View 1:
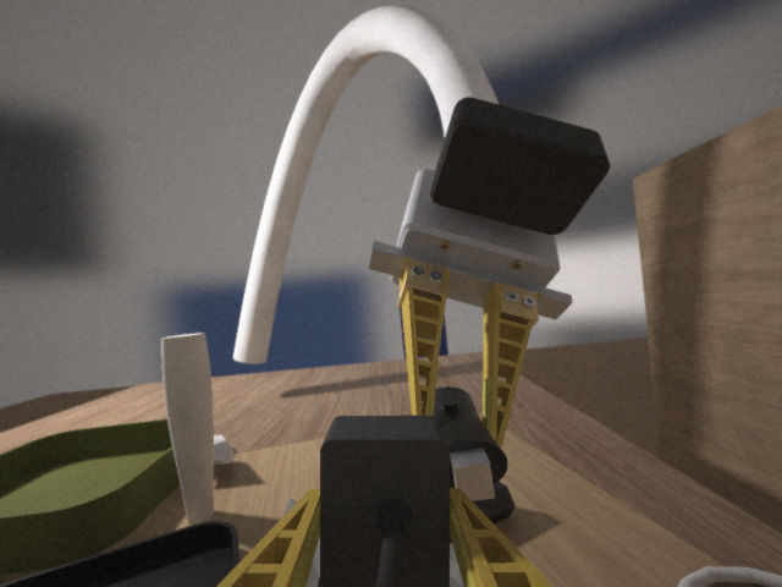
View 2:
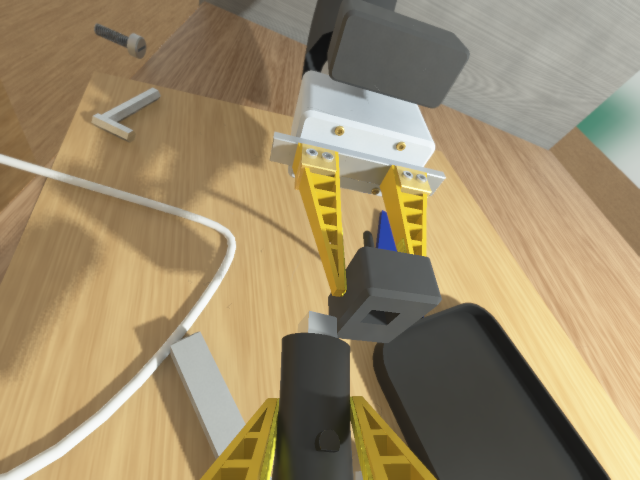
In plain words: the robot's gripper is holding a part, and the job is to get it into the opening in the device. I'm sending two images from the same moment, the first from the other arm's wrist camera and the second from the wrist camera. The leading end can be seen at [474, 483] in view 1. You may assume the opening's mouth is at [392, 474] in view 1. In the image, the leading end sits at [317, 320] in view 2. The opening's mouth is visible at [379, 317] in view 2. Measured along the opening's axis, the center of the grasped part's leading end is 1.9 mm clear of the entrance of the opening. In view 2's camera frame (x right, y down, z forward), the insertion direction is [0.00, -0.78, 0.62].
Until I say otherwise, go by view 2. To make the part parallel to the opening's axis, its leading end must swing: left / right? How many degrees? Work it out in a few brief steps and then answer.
Leading end at [317, 320]
30 mm back along its center line: [314, 419]
If it were straight, that would be at [317, 420]
The difference has a component of 1.8 px left
At about 3.56 px/mm, that's 1.8 / 3.56 = 0.5 mm
Its back end leans asin(0.5 / 30) = 1° that way, so its leading end points right
So: 1 degree left
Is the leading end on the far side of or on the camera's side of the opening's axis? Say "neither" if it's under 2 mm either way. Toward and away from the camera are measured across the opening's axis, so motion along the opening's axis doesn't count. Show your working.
View 2: leading end at [317, 320], opening at [379, 317]
View 1: leading end at [474, 483], opening at [392, 474]
Let g be the gap along the axis, d the offset away from view 2's camera, and s the offset to the right in view 2
s ≈ -21.9 mm
In view 2 it looks -1.3 mm out along the axis: 0.92 g + 0.4 d + 0.04 s = -1.3
In view 1 it looks -3.1 mm out along the axis: 0.44 g - 0.82 d + 0.37 s = -3.1
Solving: g = 1.8 mm, d = -5.1 mm
So: camera's side
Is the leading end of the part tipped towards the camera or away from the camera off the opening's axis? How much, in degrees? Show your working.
If it were straight, the part would be seen about 66° from end-on
It's seen about 62° from end-on
Its back end leans 66 - 62 = 4° towards the camera, so its leading end points away from the camera
So: 4 degrees away
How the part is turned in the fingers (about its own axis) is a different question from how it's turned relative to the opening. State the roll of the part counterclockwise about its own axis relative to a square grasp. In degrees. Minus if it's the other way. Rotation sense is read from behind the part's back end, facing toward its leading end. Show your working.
Across its leading end, its midline runs from [304, 317] to [329, 322]
Square in the fingers, that would run from [303, 319] to [330, 320]
So it's rolled about 24° clockwise
So: -24
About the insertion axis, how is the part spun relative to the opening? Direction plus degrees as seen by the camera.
CW 8°
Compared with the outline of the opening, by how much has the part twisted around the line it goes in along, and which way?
Clockwise, 8°.
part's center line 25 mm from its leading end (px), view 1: [459, 441]
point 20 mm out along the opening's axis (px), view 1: [391, 444]
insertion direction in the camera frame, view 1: [0.00, -0.01, -1.00]
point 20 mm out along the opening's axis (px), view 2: [388, 378]
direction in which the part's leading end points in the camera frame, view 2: [0.02, -0.74, 0.67]
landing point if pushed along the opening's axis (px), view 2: [317, 314]
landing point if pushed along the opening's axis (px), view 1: [476, 486]
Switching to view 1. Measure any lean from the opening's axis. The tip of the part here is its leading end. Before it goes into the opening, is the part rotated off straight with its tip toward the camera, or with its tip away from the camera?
It's rotated with its tip away from the camera.
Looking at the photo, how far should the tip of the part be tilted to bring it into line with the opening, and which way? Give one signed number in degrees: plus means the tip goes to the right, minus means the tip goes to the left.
3°
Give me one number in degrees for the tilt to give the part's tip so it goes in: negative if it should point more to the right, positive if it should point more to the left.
-3°
